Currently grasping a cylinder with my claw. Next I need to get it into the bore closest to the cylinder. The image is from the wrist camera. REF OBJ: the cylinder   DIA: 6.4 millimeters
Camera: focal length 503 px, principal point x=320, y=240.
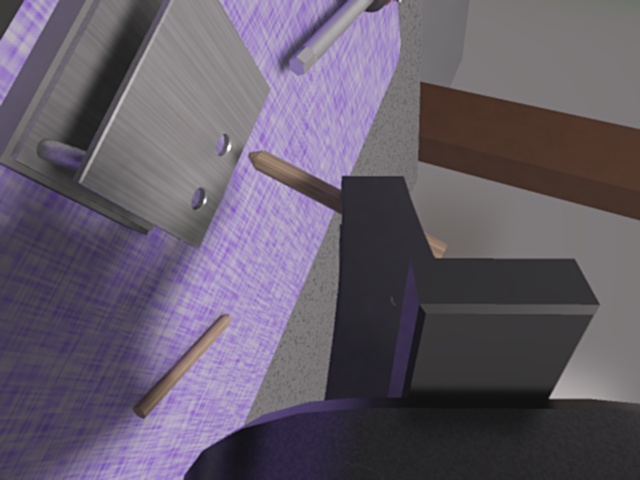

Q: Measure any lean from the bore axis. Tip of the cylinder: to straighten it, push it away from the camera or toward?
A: Away

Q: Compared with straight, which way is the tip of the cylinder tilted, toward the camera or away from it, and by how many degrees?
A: Toward the camera, 8°

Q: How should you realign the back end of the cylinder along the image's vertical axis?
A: Tilt it up

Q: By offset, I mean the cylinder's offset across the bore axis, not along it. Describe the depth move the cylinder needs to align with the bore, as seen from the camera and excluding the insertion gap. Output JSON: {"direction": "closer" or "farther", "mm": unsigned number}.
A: {"direction": "closer", "mm": 3.3}

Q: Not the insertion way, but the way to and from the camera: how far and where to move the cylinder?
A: 3.3 mm closer to the camera
